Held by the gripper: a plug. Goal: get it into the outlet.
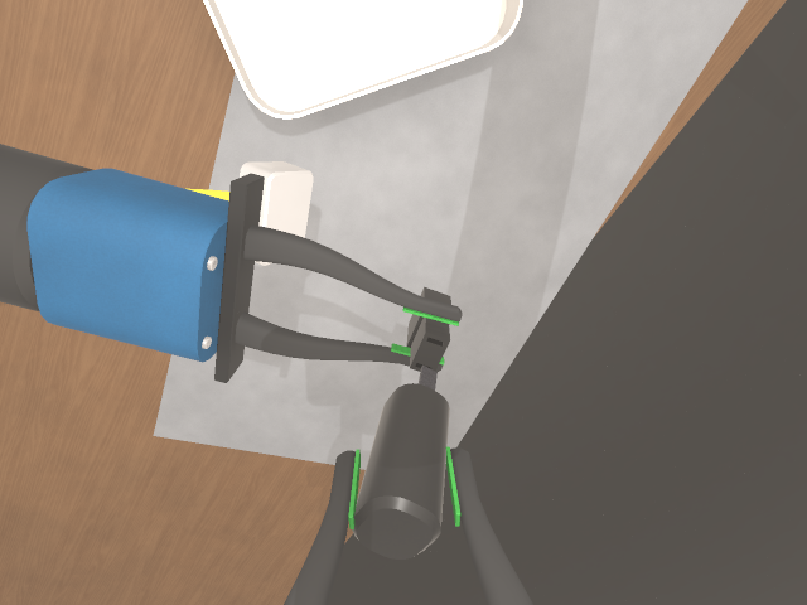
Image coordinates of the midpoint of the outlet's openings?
[429, 354]
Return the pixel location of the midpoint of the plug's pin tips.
[421, 380]
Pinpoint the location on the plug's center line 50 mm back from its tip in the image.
[401, 490]
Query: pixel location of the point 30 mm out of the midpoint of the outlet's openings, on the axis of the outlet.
[430, 404]
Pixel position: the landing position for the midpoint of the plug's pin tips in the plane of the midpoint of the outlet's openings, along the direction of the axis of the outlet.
[421, 371]
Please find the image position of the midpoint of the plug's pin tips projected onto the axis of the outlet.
[429, 363]
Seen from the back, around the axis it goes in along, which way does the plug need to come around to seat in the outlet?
Counterclockwise
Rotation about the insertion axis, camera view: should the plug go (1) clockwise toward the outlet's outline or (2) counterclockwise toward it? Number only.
2
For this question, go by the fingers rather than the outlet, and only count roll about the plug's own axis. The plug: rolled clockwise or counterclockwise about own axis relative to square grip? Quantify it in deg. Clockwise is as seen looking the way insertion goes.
clockwise, 30 deg
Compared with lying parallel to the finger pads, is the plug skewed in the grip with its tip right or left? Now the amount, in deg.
right, 10 deg
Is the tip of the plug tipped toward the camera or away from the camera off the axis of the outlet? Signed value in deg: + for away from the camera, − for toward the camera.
-2
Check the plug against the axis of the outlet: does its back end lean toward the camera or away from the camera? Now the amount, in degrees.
away, 2 deg
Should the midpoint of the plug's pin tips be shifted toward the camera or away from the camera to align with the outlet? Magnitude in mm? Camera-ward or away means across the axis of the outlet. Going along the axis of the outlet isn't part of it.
toward, 7.8 mm
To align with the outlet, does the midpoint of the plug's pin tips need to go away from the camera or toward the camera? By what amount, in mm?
toward, 7.8 mm
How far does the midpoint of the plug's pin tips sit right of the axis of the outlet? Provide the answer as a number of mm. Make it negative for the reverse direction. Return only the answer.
-3.3
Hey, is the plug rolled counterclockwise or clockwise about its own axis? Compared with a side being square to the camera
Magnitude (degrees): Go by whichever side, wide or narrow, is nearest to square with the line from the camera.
clockwise, 22 deg
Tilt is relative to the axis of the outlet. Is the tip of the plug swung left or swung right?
It's swung right.
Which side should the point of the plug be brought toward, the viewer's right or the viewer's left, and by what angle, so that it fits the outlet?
The viewer's left, 6°
